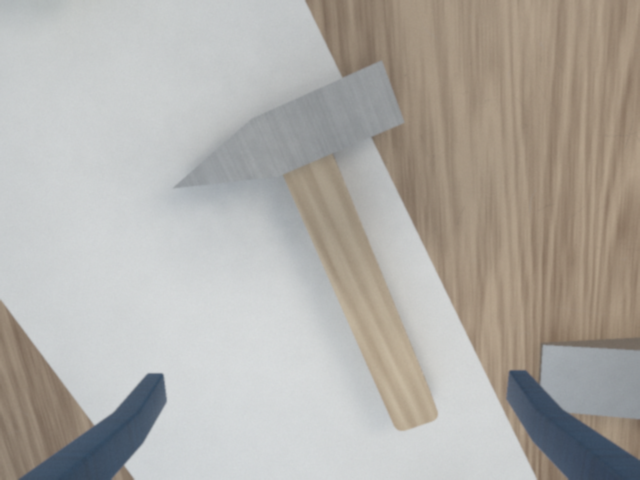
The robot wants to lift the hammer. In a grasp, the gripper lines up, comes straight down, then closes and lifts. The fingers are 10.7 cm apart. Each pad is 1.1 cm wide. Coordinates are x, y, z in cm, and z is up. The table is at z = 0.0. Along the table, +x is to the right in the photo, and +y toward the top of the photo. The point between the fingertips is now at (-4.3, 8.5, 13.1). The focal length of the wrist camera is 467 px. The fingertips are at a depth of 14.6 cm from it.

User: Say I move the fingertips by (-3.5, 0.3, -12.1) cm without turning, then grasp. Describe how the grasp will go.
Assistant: A finger hits the hammer on the way in.

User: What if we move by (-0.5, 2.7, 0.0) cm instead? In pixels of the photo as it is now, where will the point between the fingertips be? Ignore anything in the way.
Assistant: (320, 306)

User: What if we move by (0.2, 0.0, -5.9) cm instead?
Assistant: (337, 309)
